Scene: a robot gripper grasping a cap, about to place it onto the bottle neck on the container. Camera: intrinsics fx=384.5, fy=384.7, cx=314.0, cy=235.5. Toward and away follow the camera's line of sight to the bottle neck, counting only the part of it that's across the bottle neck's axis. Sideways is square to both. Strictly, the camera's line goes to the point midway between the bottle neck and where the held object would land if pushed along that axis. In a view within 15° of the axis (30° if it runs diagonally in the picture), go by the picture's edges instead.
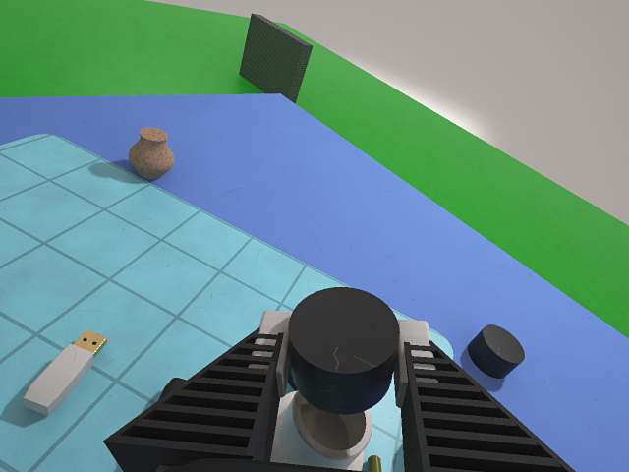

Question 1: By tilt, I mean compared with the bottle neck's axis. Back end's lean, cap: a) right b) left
b
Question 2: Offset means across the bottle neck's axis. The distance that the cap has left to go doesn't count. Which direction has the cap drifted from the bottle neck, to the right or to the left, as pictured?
It has drifted to the left.
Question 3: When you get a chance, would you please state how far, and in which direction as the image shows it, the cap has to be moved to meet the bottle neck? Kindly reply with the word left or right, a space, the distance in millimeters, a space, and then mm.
right 7 mm
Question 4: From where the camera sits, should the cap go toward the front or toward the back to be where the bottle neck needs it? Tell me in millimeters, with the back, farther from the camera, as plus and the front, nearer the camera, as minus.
-6 mm
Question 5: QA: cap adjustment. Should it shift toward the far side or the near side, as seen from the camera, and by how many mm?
Near side, 6 mm
